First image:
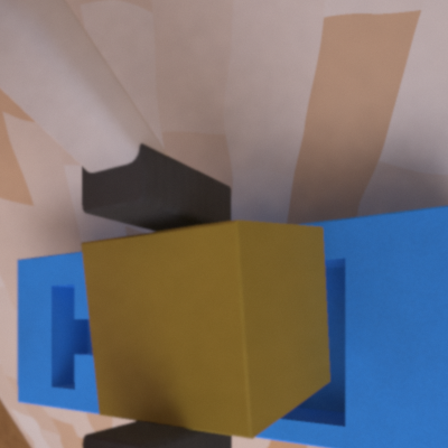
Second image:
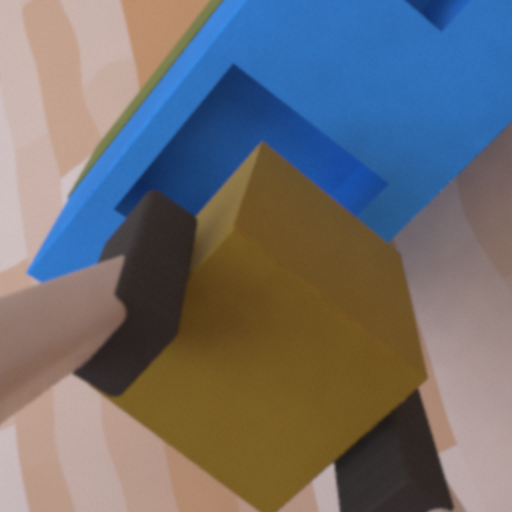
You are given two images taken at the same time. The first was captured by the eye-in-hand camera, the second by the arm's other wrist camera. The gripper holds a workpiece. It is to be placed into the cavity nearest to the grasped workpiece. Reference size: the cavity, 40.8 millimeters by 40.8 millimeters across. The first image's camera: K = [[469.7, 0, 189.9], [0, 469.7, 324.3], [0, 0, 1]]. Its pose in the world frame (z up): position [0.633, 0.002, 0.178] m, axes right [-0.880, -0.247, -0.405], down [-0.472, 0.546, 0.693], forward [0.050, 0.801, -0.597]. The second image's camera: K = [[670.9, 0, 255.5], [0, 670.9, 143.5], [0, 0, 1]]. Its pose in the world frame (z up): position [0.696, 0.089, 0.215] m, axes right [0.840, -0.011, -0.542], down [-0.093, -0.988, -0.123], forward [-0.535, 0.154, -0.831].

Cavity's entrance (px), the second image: [249, 196]
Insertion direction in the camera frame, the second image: [0.01, -0.38, 0.92]
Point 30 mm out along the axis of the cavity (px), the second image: [247, 278]
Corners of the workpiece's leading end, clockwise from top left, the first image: [195, 244], [322, 229], [329, 378], [205, 370]

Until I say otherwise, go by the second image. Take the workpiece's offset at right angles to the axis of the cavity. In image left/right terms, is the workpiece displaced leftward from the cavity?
No

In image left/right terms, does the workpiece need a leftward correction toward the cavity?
Yes
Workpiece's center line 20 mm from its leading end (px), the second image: [265, 312]
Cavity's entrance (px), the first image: [267, 340]

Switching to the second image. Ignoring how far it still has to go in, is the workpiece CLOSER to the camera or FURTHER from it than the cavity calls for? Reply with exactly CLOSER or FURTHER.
FURTHER
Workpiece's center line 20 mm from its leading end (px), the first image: [214, 317]
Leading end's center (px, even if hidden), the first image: [257, 306]
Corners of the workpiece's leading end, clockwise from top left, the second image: [262, 143], [397, 253], [285, 362], [157, 263]
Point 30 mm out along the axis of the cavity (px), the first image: [208, 345]
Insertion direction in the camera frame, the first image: [0.56, 0.00, 0.83]

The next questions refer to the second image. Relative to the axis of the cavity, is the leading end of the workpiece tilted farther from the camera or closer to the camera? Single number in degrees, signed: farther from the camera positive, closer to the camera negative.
6

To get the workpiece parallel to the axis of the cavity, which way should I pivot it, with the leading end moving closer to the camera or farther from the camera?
Closer
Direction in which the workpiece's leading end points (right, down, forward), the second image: [0.11, -0.29, 0.95]
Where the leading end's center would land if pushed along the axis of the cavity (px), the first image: [277, 308]

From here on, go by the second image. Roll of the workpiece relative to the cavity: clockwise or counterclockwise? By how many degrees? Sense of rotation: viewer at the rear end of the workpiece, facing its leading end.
0°

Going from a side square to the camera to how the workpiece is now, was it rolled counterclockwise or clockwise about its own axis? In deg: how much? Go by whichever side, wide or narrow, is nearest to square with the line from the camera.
31° clockwise
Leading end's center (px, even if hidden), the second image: [274, 258]
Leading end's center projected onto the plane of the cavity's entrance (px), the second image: [273, 228]
